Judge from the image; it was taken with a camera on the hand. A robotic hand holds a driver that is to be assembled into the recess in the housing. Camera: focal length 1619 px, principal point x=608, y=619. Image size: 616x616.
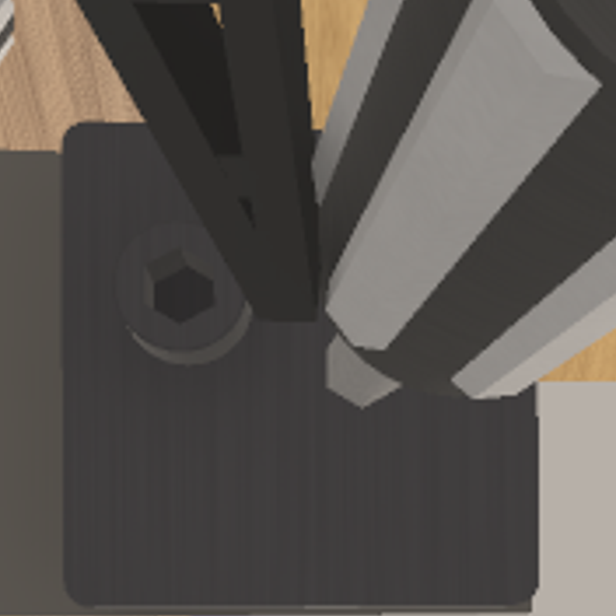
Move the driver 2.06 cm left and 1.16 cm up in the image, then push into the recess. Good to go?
No. Tilt the driver's tail end 7° left, pivoting on its tip. Then make that move, and slide it straight in.
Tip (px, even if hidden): x=360, y=370
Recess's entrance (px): x=179, y=285
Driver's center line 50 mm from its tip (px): x=441, y=268
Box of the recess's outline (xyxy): [144, 248, 214, 321]
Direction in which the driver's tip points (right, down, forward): [-0.28, 0.01, 0.96]

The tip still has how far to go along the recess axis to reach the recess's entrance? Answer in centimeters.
Hard to tell when looking along the axis: about 0.80 to 2.90 cm. A look from the side would help.
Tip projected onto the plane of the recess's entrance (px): x=359, y=389
